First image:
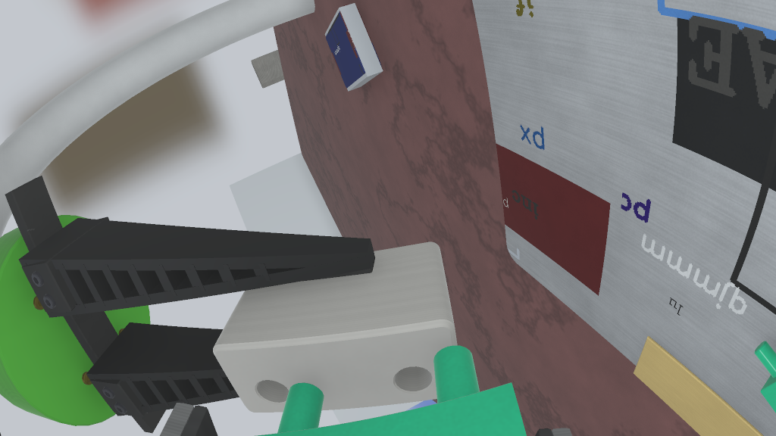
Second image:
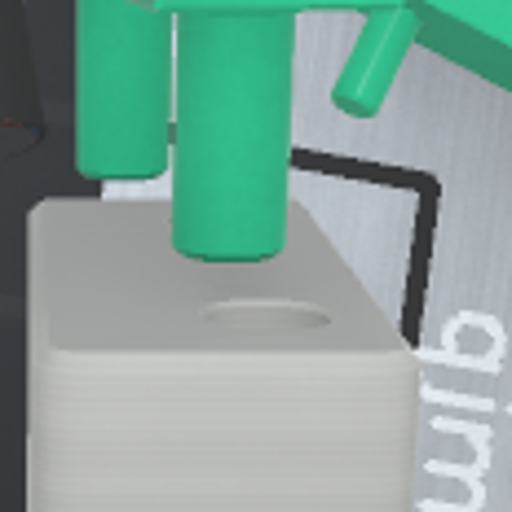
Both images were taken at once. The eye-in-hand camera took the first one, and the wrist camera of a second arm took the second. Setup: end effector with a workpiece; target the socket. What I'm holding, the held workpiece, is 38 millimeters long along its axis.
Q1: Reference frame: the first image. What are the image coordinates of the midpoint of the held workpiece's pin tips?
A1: (376, 377)
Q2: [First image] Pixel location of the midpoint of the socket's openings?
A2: (340, 388)
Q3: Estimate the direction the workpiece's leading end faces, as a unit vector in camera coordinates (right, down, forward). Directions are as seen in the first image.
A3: [0.02, -0.40, 0.92]
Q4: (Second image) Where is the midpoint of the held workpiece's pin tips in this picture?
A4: (170, 210)
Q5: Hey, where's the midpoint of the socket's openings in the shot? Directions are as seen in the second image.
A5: (240, 261)
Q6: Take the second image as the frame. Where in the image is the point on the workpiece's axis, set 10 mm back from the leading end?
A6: (173, 68)
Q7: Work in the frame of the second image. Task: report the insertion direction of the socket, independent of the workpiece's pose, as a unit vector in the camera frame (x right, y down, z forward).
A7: [0.00, 0.95, 0.32]
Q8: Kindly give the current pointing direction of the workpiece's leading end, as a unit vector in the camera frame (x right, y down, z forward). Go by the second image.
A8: [0.00, 0.95, 0.32]
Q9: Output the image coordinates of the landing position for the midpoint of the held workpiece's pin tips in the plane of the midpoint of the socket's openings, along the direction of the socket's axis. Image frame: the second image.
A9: (169, 236)
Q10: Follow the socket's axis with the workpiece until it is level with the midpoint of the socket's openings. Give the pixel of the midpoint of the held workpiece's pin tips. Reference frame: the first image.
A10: (376, 370)
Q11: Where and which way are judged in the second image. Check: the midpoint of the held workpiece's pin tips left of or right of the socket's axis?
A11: Left
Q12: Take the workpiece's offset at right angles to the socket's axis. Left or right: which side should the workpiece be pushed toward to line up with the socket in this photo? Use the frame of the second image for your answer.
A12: right
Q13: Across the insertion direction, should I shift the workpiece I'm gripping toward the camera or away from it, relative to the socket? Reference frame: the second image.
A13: I should shift it toward the camera.
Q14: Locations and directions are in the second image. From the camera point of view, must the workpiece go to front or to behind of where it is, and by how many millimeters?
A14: To front, 8.3 mm
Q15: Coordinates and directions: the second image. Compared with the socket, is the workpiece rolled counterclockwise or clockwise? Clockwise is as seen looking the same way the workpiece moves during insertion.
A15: Counterclockwise
